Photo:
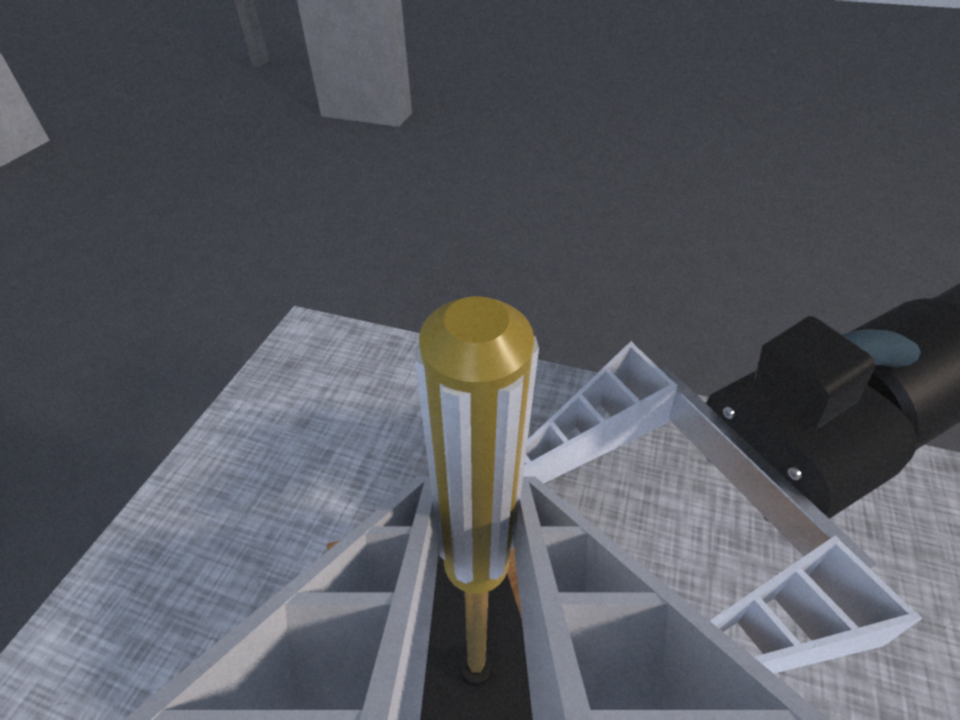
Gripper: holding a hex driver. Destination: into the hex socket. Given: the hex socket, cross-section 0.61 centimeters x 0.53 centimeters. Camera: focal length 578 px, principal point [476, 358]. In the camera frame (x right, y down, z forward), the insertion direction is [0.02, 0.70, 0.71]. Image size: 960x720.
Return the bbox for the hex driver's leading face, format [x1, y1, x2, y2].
[468, 656, 484, 672]
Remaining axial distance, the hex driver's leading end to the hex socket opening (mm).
0.3 mm
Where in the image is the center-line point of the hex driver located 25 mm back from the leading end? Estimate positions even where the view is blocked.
[476, 643]
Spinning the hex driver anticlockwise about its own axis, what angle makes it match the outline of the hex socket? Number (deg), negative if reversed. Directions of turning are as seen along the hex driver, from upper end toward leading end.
15
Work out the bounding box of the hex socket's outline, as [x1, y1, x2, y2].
[467, 655, 485, 674]
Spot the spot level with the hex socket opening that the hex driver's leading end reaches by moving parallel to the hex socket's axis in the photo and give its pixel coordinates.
[476, 664]
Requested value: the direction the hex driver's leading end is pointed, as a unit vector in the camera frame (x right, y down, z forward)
[0.00, 0.65, 0.76]
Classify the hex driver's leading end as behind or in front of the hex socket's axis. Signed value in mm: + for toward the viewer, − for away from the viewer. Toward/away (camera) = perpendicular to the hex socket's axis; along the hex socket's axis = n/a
0.0
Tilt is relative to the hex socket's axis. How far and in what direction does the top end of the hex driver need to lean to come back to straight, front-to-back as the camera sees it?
4° away from the camera
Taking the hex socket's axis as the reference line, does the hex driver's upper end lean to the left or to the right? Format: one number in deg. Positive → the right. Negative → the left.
1
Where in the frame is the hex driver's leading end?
[476, 664]
